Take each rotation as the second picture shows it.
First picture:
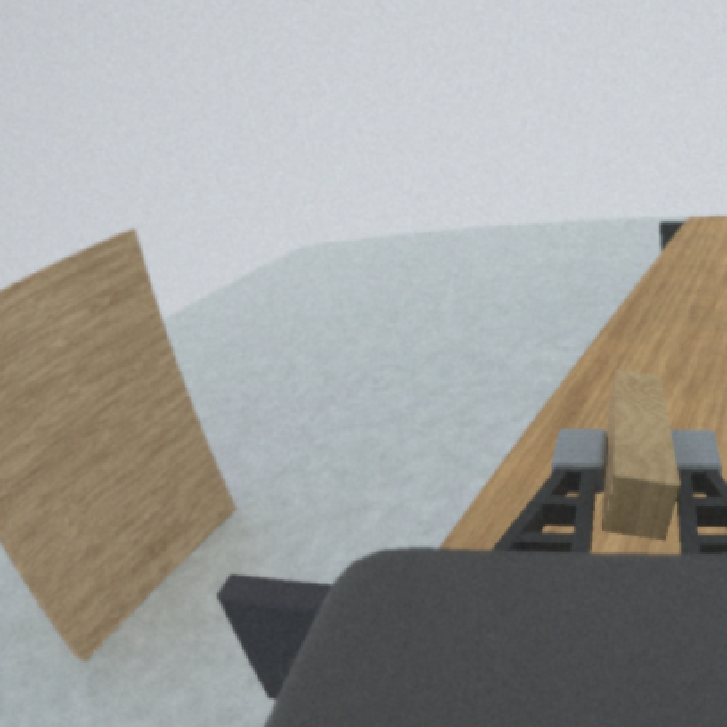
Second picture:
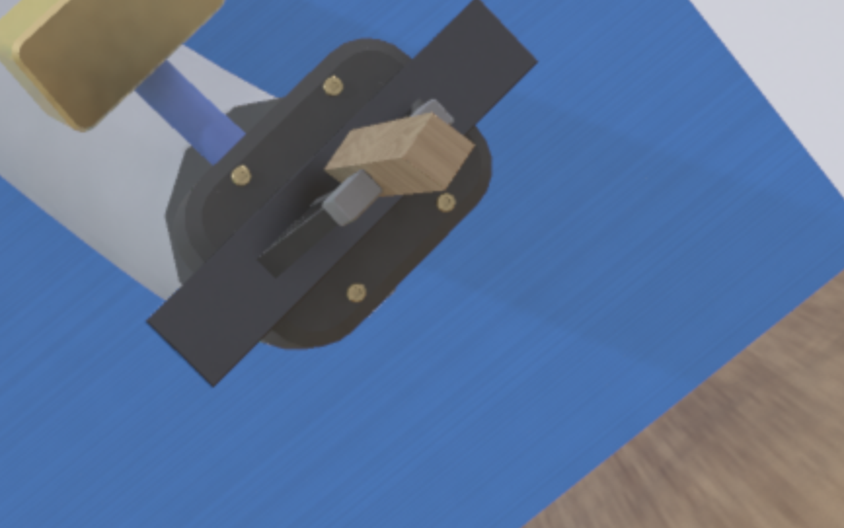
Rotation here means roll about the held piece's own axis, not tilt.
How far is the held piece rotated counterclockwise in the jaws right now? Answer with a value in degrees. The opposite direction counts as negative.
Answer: 10.8
